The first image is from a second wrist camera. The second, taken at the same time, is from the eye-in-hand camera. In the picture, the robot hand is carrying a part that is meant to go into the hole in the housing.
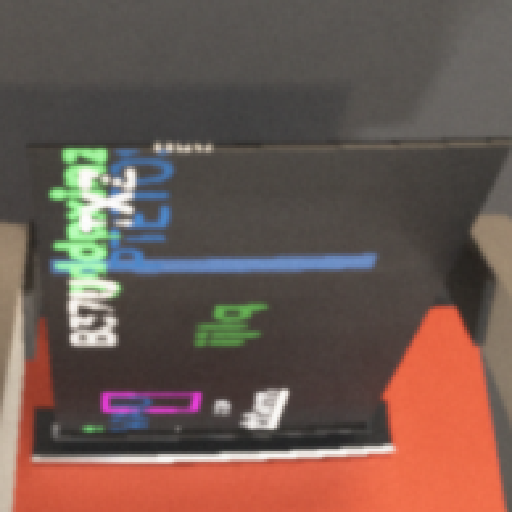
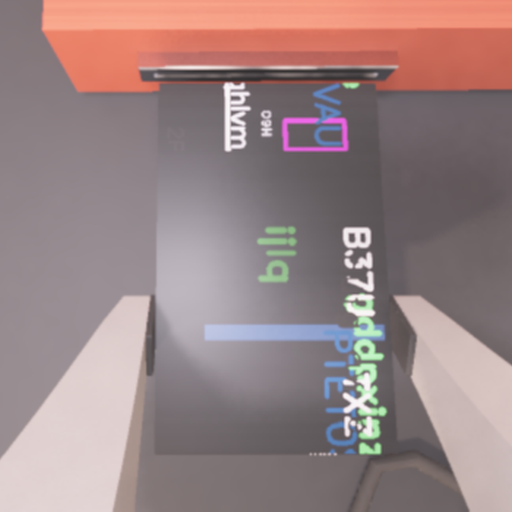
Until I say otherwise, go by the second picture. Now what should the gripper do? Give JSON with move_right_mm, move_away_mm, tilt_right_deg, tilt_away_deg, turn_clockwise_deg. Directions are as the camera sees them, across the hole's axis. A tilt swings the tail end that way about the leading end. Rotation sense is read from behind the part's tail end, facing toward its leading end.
{"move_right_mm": -0.2, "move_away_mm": -0.1, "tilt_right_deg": 0, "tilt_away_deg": 0, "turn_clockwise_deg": 0}
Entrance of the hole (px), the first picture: (214, 431)
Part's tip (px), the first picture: (214, 426)
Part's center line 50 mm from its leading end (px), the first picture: (244, 297)
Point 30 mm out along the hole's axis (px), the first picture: (230, 365)
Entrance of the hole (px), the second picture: (265, 75)
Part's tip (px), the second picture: (266, 83)
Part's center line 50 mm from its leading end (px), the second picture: (271, 288)
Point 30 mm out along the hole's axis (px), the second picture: (269, 194)
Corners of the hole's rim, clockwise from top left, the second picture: (160, 74), (371, 73), (370, 75), (160, 76)
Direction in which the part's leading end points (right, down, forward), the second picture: [0.00, -0.98, 0.19]
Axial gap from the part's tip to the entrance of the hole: 2 mm
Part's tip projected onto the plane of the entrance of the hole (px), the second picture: (266, 75)
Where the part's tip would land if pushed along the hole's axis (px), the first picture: (213, 431)
